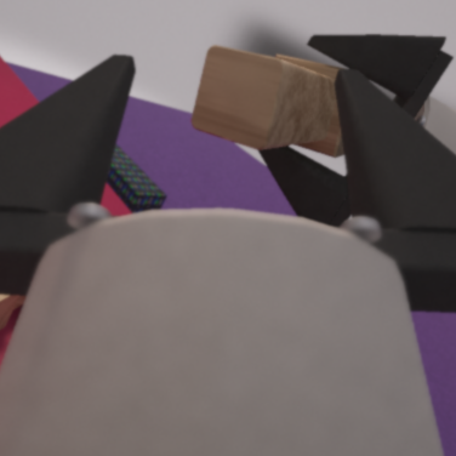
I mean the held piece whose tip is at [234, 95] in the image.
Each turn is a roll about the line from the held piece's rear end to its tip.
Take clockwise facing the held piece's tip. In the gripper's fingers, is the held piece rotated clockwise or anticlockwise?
Anticlockwise
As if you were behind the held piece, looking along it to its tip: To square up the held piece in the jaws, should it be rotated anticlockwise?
Yes
